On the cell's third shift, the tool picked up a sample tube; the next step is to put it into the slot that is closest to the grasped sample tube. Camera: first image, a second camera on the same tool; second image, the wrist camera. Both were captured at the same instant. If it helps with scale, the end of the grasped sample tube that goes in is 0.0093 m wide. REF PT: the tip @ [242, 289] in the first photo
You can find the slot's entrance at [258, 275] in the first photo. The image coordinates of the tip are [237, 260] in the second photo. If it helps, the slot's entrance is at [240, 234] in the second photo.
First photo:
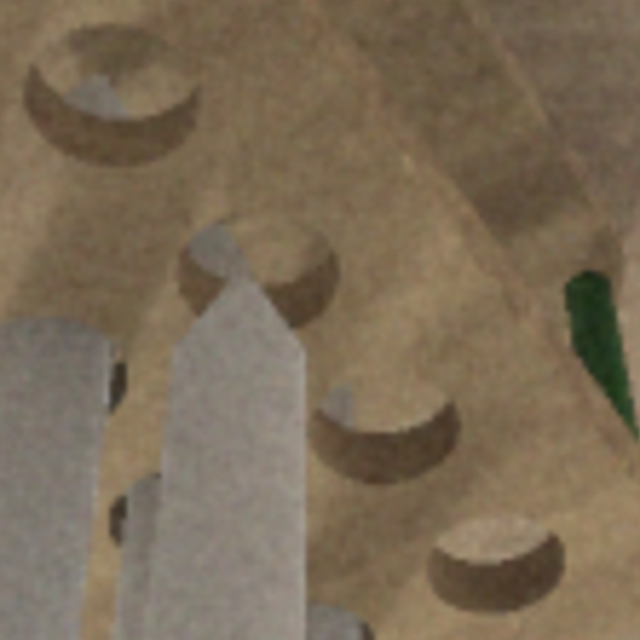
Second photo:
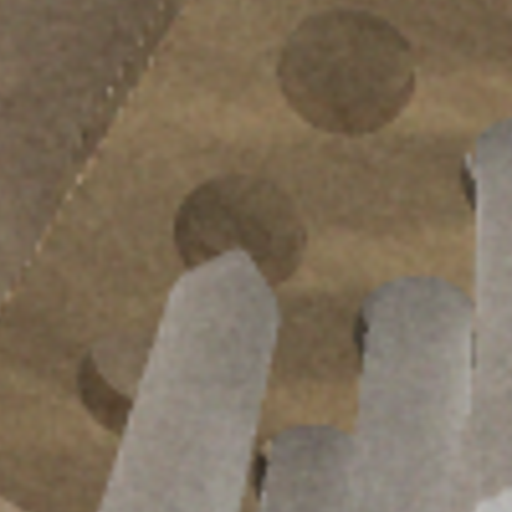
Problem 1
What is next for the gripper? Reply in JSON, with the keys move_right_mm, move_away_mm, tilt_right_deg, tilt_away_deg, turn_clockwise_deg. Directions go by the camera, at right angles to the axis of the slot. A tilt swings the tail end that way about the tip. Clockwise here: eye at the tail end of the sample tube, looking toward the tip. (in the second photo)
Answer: {"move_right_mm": -0.3, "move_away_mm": -1.2, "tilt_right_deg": 0, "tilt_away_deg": 0, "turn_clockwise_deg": 0}
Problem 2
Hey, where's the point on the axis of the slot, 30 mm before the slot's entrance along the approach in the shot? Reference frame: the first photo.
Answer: [246, 583]
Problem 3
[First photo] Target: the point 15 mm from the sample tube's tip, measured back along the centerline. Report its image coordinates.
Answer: [236, 433]
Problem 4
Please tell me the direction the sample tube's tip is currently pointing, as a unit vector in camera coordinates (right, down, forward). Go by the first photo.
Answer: [-0.13, -0.56, 0.82]
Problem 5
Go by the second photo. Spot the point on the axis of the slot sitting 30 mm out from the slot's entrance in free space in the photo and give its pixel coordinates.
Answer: [184, 442]
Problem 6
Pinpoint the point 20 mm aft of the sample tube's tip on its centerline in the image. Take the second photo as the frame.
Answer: [201, 394]
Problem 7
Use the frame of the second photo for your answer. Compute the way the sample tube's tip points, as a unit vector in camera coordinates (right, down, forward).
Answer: [0.05, -0.32, 0.95]
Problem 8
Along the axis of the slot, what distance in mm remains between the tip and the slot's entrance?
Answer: 2.3 mm
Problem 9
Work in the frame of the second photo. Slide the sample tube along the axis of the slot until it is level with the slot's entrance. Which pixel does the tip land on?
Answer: [240, 247]
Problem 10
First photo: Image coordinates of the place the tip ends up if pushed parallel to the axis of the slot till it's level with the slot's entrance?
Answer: [243, 269]
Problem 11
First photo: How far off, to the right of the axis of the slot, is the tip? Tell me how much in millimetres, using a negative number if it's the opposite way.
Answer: -1.1
